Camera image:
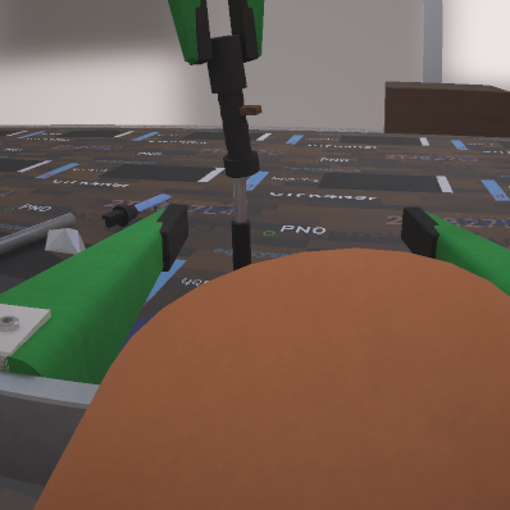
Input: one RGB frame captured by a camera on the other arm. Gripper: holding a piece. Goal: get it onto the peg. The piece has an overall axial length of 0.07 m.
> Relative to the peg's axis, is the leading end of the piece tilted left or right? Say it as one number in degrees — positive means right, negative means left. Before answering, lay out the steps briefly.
Leading end at [242, 171]
50 mm back along its center line: [227, 76]
If it were straight, that would be at [240, 74]
The difference has a component of 13.4 px left
At about 2.02 px/mm, that's 13.4 / 2.02 = 6.6 mm
Its back end leans asin(6.6 / 50) = 8° that way, so its leading end points right
Answer: 8

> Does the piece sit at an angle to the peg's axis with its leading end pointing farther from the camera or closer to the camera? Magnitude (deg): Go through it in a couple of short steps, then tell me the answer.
If it were straight, the piece would be seen about 76° from end-on
It's seen about 71° from end-on
Its back end leans 76 - 71 = 5° closer to the camera, so its leading end points farther from the camera
Answer: Farther, 5°
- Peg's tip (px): [239, 177]
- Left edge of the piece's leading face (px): [225, 174]
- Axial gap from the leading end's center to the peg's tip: 2.7 mm
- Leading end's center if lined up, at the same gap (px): [239, 172]
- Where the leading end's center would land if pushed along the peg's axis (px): [243, 177]
